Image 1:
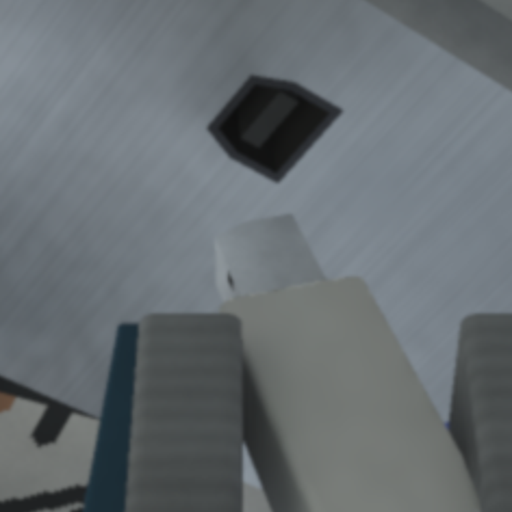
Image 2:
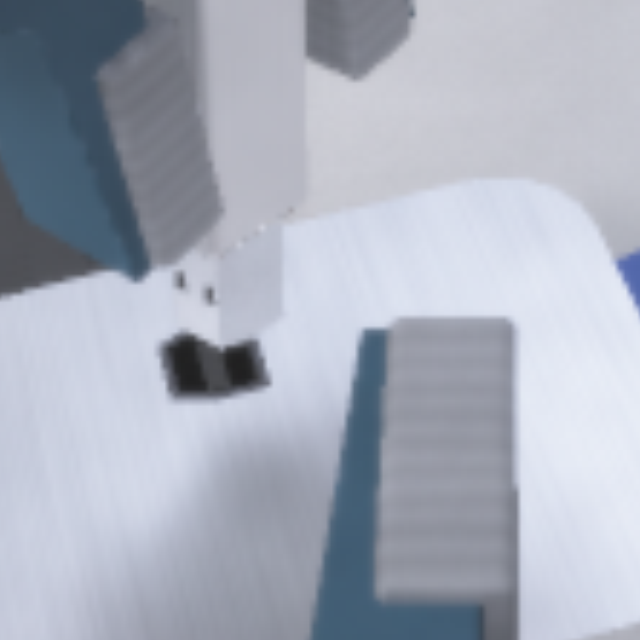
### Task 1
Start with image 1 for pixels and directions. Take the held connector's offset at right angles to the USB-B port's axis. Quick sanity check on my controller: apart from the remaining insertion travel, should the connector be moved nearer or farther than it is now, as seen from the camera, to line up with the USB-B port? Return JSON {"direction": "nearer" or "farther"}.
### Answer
{"direction": "nearer"}
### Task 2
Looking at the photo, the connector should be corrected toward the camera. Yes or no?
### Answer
Yes
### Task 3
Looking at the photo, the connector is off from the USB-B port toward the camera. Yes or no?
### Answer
No
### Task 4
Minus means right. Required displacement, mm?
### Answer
-3.1 mm
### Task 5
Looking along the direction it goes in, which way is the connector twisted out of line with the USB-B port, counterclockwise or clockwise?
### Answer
It's twisted 36° counterclockwise out of line.
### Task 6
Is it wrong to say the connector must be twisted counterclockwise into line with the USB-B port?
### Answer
Yes
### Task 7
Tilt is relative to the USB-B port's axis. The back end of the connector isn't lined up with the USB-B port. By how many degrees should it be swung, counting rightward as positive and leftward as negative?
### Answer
-12°
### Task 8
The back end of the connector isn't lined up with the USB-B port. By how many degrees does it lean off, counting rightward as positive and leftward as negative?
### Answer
+12°
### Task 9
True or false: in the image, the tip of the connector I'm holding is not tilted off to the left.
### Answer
False
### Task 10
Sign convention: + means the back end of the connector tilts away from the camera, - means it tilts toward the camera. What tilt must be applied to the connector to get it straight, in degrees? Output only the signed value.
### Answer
+2
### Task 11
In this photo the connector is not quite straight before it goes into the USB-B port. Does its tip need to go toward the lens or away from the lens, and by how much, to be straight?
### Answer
Toward the lens, 2°
